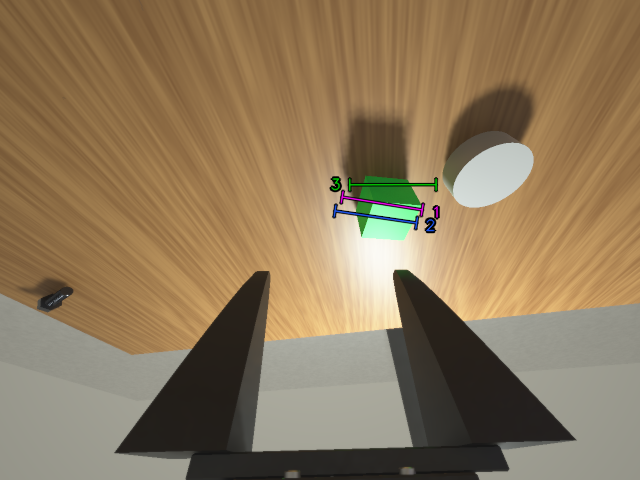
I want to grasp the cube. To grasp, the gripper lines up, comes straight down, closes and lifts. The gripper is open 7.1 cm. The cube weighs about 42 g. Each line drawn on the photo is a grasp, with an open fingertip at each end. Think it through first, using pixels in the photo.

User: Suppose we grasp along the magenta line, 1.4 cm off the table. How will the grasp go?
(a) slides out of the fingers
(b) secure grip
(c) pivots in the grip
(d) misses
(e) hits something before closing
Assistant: Open fingertips: [342, 197] and [422, 209]
Way in: clear.
The fingers overlap it by 2.2 cm from their tips.
Width at the pads: 3.7 cm
Once gripped, the pads press on it head-on.
Weight: about 42 g
Center of mass: [384, 208], 0.1 cm horizontally from the middle of where it's gripped
The pads can hold that.
Answer: b
